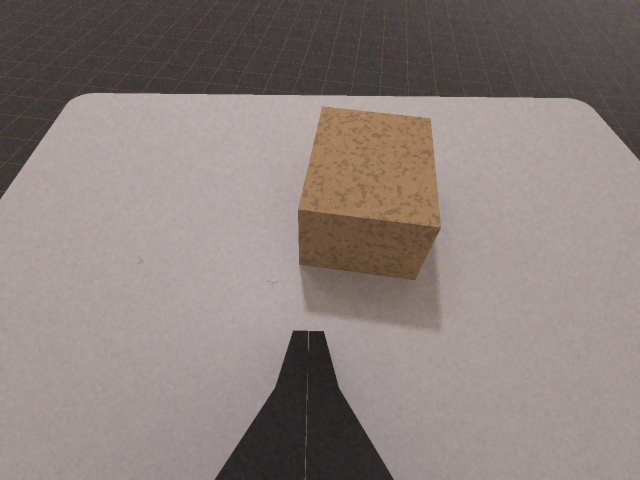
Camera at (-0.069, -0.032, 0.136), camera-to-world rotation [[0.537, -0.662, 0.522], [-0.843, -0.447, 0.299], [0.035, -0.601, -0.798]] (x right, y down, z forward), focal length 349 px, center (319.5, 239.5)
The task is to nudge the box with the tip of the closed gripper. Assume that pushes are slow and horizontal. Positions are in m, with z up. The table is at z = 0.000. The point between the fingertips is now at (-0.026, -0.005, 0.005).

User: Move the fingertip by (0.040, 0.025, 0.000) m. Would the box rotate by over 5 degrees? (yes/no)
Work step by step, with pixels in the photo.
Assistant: The push goes from (308, 338) to (310, 241).
In the photo, it goes mostly up.
The center of mass is at (366, 189). Projected to the push's height, it's at (362, 210).
The push's line passes left of the center of mass.
Pushing up, left of the center of mass, turns it clockwise.
Answer: yes
